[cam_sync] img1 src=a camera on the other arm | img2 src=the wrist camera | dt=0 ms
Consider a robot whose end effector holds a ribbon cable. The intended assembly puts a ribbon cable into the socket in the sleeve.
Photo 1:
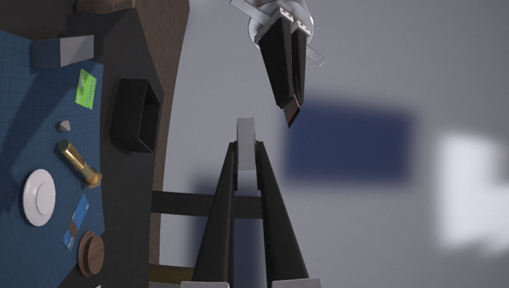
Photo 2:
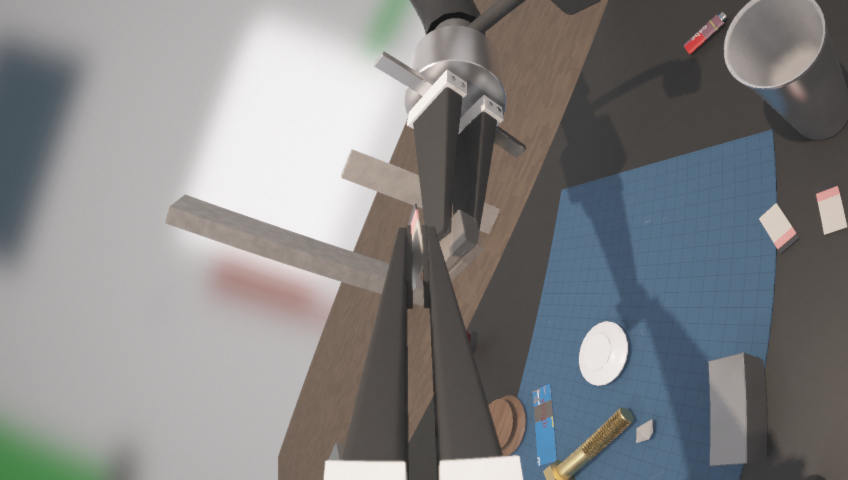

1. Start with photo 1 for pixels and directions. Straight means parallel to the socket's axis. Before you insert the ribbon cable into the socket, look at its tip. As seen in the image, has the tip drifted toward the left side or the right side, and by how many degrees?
The right side, 5 degrees

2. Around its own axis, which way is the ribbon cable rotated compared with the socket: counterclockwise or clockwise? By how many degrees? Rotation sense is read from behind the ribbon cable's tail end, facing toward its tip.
counterclockwise, 21 degrees

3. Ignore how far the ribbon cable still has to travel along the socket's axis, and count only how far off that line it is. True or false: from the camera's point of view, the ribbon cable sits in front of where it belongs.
True

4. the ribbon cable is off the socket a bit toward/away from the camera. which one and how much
toward, 6.5 mm

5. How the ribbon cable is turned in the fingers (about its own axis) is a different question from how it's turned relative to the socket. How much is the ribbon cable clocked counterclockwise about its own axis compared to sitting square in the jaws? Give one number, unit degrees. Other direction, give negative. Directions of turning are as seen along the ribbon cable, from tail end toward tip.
-15

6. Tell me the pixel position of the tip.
[294, 119]

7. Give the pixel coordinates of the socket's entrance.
[246, 132]

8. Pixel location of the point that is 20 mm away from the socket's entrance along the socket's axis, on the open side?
[245, 113]

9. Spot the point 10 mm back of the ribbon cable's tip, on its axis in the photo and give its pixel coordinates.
[291, 110]

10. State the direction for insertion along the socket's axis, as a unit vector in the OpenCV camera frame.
[0.04, 0.75, -0.66]

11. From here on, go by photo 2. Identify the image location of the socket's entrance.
[456, 263]

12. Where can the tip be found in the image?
[410, 218]

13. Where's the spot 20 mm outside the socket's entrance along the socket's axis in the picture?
[461, 293]

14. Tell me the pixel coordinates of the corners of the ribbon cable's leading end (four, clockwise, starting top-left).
[414, 203], [416, 203], [407, 233], [405, 233]

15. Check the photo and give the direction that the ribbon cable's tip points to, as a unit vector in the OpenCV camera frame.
[-0.12, -0.70, 0.71]

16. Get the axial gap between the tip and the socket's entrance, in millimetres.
0.7 mm

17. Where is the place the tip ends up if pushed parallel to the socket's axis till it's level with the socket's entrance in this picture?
[410, 217]

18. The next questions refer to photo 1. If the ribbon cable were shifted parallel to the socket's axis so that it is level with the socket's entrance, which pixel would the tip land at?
[294, 120]
